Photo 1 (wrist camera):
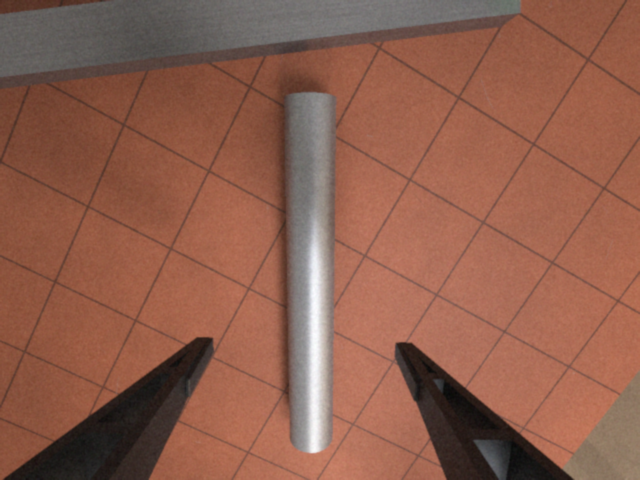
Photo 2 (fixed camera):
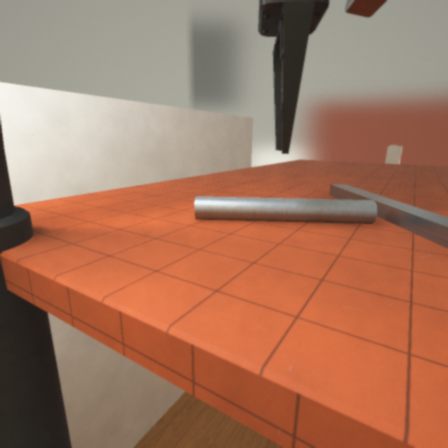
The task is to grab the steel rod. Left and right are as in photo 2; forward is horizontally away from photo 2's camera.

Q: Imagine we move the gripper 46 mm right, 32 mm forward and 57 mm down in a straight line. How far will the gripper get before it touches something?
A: About 62 mm
